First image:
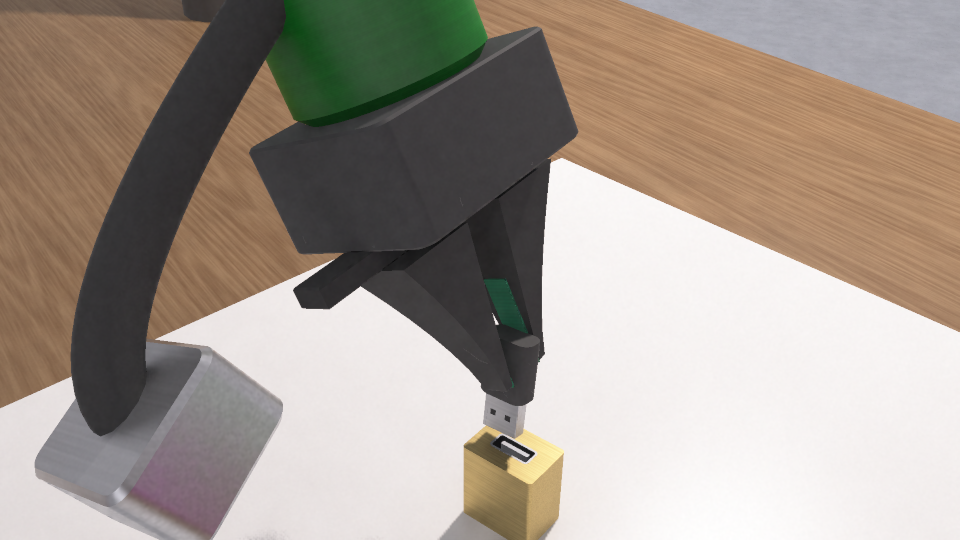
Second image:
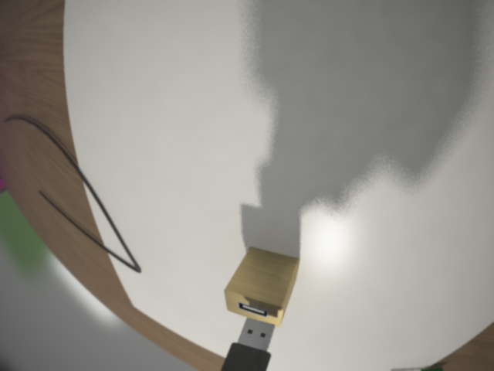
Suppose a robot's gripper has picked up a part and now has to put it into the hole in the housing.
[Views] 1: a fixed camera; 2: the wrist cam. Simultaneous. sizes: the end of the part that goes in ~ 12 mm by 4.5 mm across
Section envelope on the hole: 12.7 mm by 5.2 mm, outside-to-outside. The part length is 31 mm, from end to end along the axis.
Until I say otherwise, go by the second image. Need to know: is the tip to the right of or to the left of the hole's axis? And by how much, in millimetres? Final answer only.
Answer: Right, 5 mm
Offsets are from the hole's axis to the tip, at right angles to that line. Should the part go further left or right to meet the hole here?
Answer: left
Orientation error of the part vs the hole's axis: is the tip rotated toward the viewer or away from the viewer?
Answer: Toward
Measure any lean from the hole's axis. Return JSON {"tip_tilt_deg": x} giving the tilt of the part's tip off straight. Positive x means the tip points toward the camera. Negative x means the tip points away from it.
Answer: {"tip_tilt_deg": 10}
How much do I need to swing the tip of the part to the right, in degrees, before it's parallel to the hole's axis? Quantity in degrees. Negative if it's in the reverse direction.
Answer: 5
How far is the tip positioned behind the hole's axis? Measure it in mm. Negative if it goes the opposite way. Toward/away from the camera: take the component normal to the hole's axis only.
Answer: 0
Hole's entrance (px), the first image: [513, 448]
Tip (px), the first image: [502, 428]
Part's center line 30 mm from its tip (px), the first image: [513, 339]
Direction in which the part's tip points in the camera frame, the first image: [-0.09, 0.92, 0.38]
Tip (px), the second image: [261, 322]
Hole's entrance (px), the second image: [252, 309]
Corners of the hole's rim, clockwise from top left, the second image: [238, 302], [267, 311], [266, 317], [239, 308]
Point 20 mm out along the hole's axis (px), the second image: [232, 349]
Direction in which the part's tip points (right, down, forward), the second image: [0.32, -0.62, 0.71]
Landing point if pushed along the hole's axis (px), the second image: [264, 314]
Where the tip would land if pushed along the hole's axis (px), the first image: [502, 438]
